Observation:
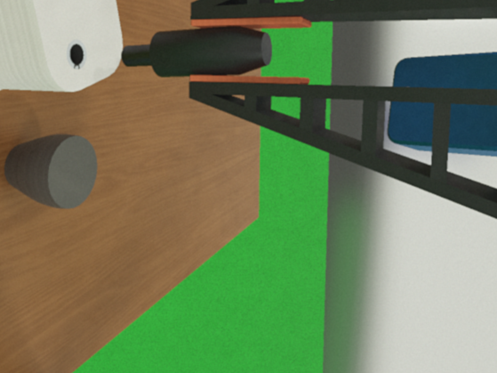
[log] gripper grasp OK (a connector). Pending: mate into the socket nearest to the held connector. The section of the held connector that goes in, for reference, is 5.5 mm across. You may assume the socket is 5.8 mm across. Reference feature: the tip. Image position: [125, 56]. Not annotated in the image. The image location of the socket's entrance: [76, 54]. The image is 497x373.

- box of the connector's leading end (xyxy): [120, 49, 129, 63]
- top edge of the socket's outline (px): [76, 43]
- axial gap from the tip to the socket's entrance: 15.3 mm
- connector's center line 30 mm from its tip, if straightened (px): [231, 56]
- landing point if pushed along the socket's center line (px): [78, 56]
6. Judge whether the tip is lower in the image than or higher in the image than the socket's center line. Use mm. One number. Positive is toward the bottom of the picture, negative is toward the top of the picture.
0.5
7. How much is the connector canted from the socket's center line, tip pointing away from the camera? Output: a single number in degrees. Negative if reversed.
0
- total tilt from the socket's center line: 3°
